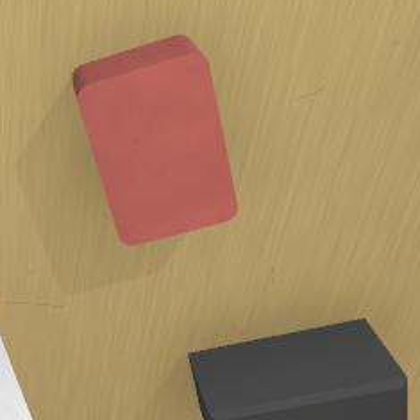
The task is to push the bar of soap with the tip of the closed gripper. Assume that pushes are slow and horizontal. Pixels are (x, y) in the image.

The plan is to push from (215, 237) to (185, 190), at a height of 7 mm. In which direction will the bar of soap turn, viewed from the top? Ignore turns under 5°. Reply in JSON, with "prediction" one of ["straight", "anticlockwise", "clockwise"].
{"prediction": "straight"}
